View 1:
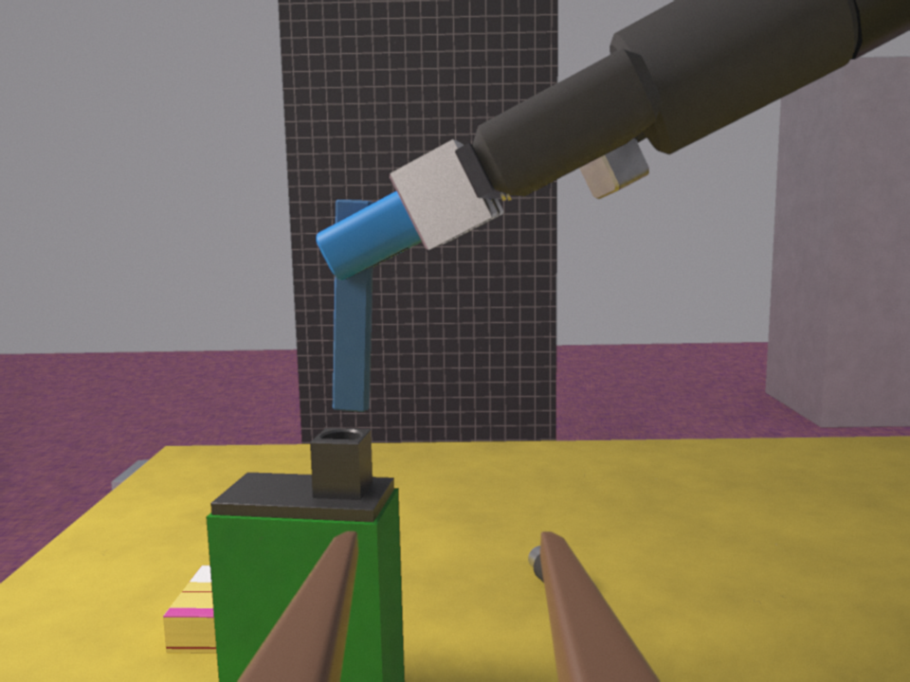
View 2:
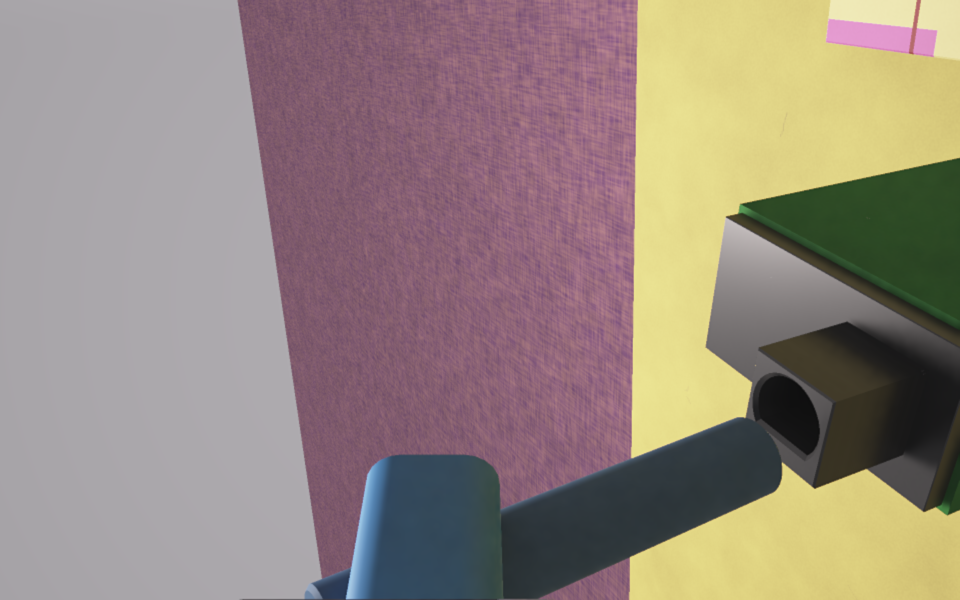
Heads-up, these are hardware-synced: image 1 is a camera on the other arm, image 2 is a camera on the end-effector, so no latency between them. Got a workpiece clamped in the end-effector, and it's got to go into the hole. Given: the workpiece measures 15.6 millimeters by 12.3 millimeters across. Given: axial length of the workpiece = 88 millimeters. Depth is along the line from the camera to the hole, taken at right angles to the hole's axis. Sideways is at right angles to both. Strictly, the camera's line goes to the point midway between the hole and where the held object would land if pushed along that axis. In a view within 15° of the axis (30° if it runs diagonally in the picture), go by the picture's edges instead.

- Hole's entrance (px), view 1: (341, 435)
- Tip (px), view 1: (351, 408)
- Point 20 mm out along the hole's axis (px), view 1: (339, 390)
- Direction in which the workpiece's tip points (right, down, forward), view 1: [-0.04, 0.98, 0.18]
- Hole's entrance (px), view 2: (784, 417)
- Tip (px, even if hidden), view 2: (754, 454)
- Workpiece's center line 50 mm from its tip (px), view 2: (536, 546)
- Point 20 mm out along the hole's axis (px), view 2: (705, 444)
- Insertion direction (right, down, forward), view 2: [0.90, -0.21, 0.39]
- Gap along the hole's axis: 12 mm
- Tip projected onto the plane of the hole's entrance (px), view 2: (802, 437)
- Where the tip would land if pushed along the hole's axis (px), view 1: (352, 436)
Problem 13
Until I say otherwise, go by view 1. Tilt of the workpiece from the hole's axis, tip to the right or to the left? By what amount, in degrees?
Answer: Left, 3 degrees
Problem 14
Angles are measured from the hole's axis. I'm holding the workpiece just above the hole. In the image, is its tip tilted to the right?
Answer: No
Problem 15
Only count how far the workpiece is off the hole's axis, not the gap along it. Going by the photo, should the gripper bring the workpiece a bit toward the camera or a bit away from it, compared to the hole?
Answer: A bit away from the camera, 3 mm.
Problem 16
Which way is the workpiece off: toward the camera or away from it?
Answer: Toward the camera, 3 mm.
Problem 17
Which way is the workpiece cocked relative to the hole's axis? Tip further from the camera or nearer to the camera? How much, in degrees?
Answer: Further, 1 degree
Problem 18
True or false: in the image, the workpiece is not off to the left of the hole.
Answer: True
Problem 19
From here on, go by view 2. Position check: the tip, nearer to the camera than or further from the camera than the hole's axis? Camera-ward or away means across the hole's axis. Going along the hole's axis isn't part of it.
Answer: Nearer
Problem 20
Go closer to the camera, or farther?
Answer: Farther.
